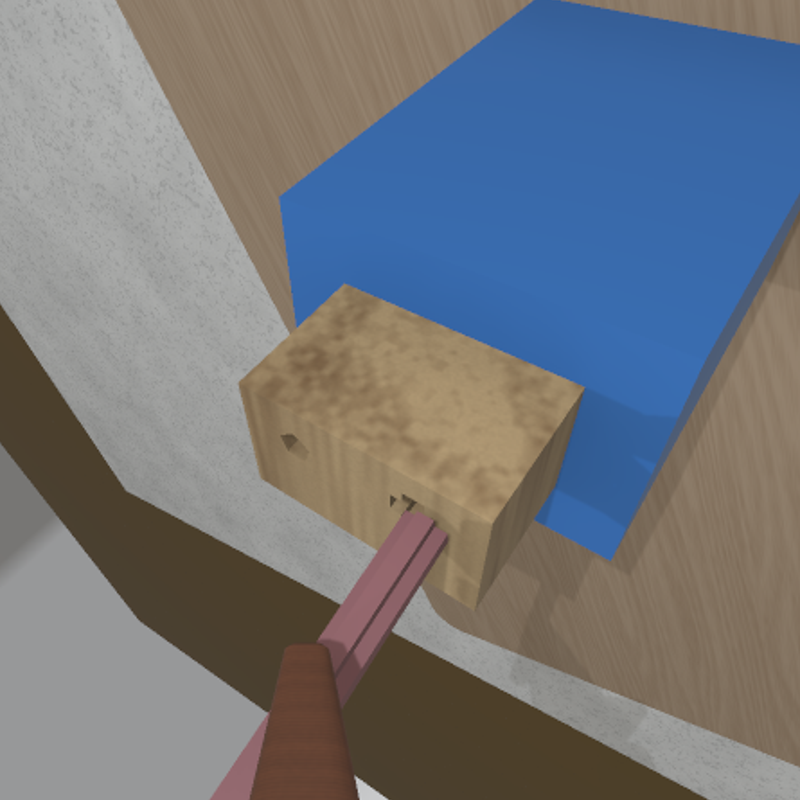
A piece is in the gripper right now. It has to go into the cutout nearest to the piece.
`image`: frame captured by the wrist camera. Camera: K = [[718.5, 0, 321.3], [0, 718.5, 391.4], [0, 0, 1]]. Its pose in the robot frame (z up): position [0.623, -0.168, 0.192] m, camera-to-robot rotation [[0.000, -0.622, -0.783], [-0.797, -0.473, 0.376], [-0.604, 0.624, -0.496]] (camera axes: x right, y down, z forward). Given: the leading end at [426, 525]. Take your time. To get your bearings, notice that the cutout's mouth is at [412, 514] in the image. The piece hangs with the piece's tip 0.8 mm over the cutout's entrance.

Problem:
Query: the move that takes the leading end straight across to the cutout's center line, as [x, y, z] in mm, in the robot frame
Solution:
[-1.0, 3.1, 0.0]
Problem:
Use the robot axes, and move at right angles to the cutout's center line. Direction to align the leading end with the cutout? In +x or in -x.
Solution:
-x
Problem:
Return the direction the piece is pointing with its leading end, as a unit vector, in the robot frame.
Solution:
[0.16, 0.02, -0.99]
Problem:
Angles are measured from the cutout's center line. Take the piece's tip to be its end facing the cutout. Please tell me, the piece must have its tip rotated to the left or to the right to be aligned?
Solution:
To the right.
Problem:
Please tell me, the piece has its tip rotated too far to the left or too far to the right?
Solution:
Too far to the left.
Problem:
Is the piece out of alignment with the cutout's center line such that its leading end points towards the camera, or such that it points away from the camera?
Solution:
towards
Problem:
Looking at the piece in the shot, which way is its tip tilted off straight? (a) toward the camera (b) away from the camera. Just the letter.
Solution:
a
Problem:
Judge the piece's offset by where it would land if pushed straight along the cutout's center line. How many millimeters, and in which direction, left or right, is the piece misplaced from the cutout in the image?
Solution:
2.8 mm, right
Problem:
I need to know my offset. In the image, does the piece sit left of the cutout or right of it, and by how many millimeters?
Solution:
Right of it, 2.8 mm
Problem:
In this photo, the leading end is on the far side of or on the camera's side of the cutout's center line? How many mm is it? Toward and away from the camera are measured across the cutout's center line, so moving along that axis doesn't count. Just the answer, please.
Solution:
camera's side, 1.6 mm
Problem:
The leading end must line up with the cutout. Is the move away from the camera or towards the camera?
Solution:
away
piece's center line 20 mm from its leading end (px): [355, 634]
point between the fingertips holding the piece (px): [306, 684]
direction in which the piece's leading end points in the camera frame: [0.58, -0.73, 0.37]
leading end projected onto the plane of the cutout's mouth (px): [429, 522]
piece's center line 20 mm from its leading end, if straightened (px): [352, 625]
